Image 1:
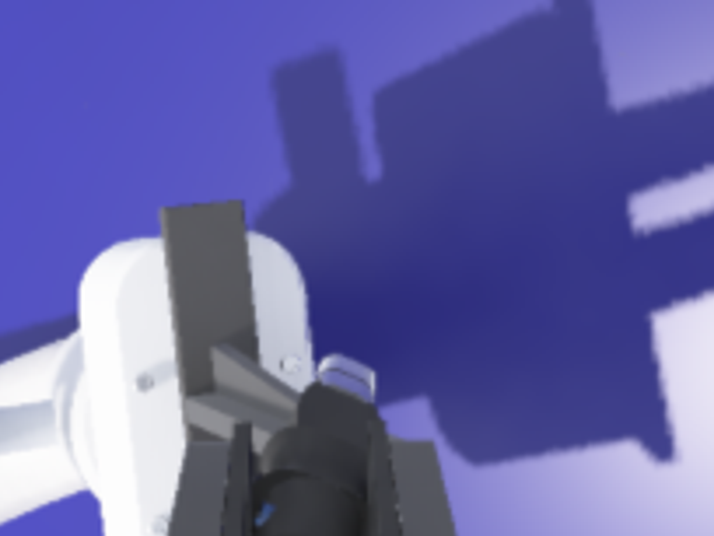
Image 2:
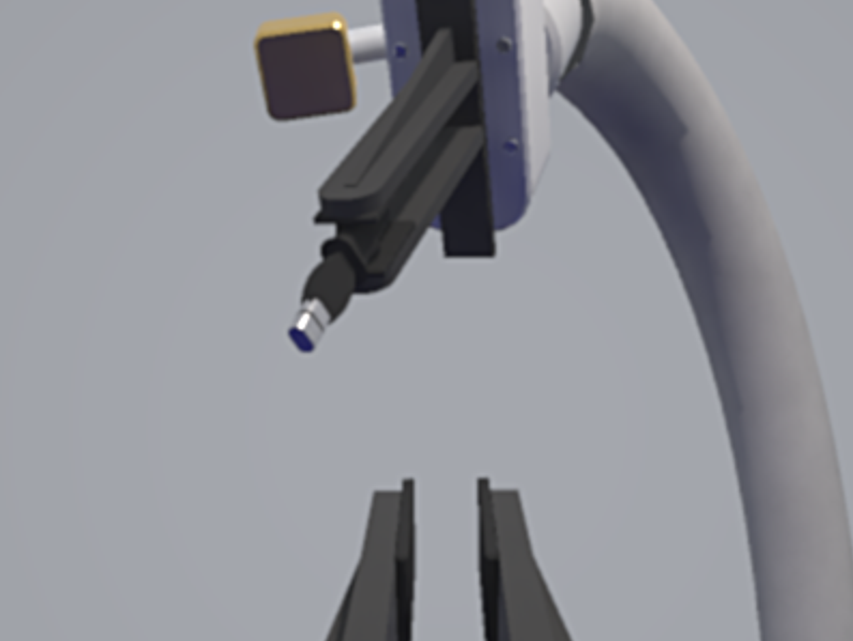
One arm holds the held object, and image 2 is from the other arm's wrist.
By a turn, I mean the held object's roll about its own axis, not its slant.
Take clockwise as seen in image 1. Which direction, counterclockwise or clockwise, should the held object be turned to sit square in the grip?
counterclockwise
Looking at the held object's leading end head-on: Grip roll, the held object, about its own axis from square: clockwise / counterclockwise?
counterclockwise
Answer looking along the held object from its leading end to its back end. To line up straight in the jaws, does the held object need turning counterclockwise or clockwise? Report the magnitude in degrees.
23° clockwise
